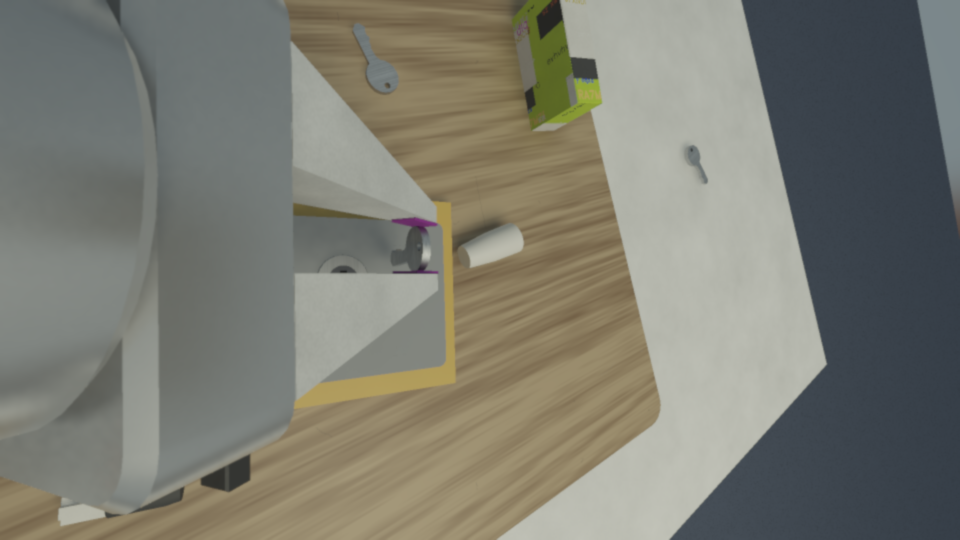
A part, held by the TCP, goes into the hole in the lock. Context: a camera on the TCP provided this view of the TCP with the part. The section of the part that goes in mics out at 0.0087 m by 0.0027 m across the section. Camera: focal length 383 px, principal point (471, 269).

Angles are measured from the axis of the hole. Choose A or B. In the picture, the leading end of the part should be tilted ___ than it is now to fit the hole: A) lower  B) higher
B
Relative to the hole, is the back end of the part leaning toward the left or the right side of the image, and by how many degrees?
Toward the right side, 3 degrees
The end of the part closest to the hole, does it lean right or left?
It leans left.
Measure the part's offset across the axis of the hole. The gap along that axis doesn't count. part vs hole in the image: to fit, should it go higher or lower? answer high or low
low
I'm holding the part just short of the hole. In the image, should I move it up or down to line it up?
down
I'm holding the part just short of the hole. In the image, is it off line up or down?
up
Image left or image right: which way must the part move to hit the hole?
Image left
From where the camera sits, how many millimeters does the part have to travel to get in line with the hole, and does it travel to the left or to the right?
24.1 mm, to the left
